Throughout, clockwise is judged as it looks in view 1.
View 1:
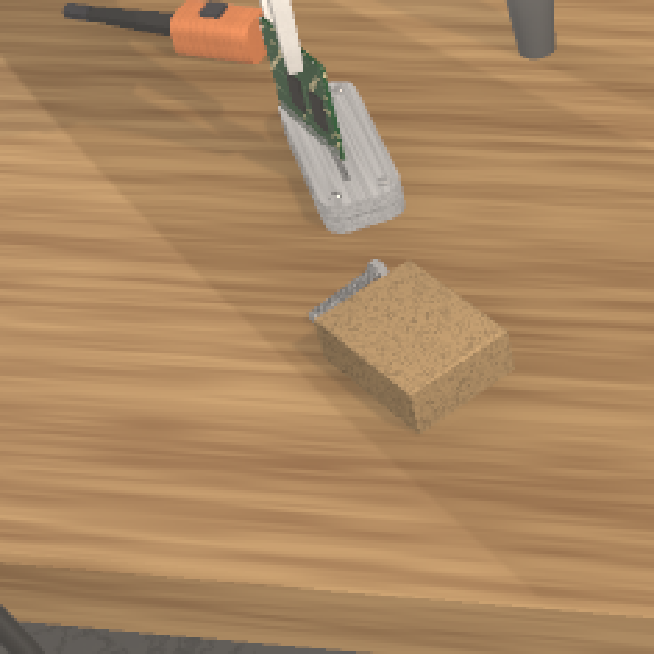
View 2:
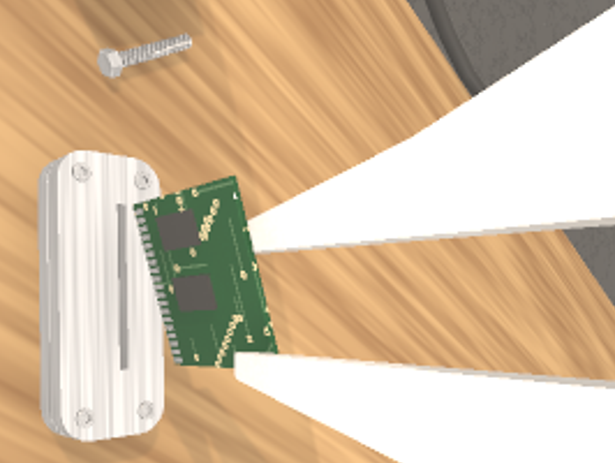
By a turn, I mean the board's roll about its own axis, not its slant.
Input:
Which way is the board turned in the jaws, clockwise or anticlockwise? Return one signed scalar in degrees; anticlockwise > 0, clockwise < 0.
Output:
16
